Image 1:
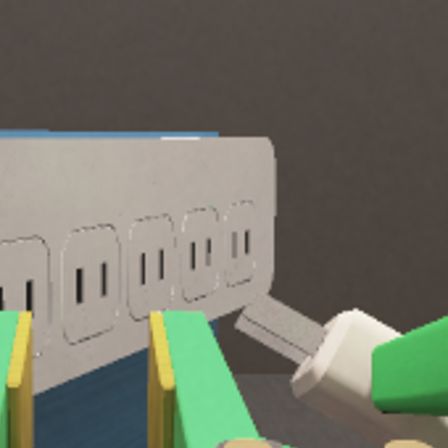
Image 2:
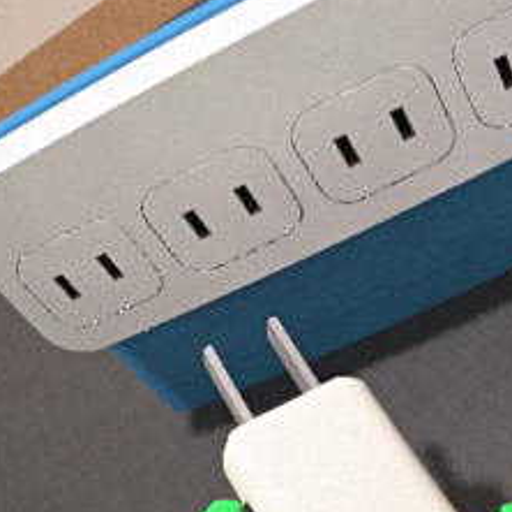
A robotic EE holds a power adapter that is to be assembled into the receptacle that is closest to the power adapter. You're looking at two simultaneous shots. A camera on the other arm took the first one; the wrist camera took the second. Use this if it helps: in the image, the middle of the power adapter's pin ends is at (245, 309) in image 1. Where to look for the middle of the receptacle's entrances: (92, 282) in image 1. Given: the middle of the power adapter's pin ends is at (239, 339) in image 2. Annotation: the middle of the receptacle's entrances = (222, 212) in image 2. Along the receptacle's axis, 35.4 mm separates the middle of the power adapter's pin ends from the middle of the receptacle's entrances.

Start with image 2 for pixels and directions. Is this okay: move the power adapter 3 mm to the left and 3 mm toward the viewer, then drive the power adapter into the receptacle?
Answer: No. Swing the power adapter's tail end 27° to the left and 19° toward the viewer, pivoting on its tip. Twist it 27° anticlockwise, as seen from its tail end. Then make that move, and guide it straight in.
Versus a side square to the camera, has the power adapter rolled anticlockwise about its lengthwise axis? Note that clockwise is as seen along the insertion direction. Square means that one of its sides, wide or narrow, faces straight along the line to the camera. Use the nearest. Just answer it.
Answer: no
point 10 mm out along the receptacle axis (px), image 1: (133, 285)
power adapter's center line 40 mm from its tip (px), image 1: (413, 405)
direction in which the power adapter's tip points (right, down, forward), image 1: [-0.86, -0.50, 0.12]
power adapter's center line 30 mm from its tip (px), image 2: (328, 482)
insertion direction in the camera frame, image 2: [-0.14, -0.45, 0.88]
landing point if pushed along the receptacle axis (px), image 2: (236, 223)
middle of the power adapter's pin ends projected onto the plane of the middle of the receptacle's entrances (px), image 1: (94, 299)
